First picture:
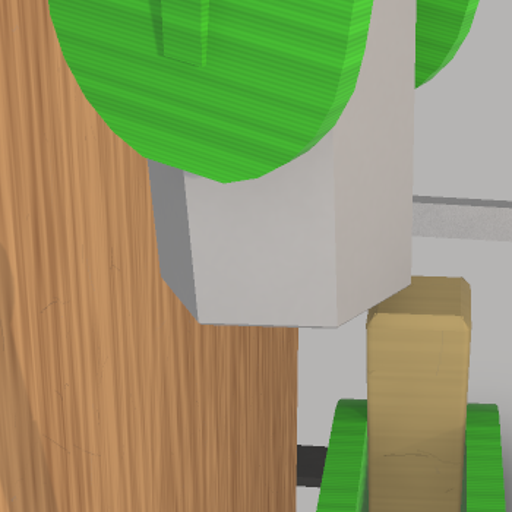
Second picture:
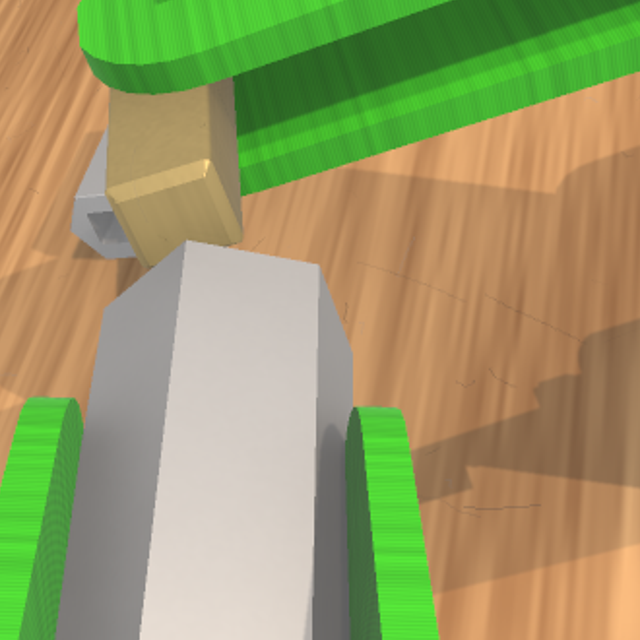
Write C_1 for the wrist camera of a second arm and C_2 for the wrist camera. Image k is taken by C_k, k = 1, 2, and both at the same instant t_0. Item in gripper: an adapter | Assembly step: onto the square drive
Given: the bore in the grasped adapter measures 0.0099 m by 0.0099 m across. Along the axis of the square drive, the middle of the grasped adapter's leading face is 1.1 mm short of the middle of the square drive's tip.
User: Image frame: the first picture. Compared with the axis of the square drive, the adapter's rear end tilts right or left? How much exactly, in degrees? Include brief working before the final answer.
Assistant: Leading end at (285, 283)
10 mm back along its center line: (280, 175)
If it were straight, that would be at (278, 179)
The difference has a component of 0.9 px right
At about 11.65 px/mm, that's 0.9 / 11.65 = 0.1 mm
Its rear end leans asin(0.1 / 10) = 1° that way, so its leading end points left
So: Right, 1°
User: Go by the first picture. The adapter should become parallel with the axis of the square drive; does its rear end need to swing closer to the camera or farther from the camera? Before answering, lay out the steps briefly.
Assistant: If it were straight, the adapter would be seen about 63° from end-on
It's seen about 68° from end-on
Its rear end leans 68 - 63 = 5° farther from the camera, so its leading end points closer to the camera
So: Closer
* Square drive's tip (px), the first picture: (420, 294)
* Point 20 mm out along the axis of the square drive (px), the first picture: (425, 75)
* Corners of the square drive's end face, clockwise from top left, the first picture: (380, 273), (462, 276), (463, 317), (374, 314)
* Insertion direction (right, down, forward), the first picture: [-0.02, 0.82, 0.57]
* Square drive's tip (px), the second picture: (175, 223)
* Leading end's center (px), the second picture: (229, 328)
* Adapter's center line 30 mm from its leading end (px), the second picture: (206, 615)
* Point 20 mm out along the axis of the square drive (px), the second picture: (178, 397)
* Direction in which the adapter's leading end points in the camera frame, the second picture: [0.07, -0.77, 0.63]
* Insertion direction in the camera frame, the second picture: [-0.02, -0.75, 0.66]
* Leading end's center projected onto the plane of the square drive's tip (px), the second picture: (229, 320)
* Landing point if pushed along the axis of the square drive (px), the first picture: (286, 293)
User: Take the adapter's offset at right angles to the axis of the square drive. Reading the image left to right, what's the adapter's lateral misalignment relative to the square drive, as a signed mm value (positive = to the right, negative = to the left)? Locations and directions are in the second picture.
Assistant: +4.4 mm
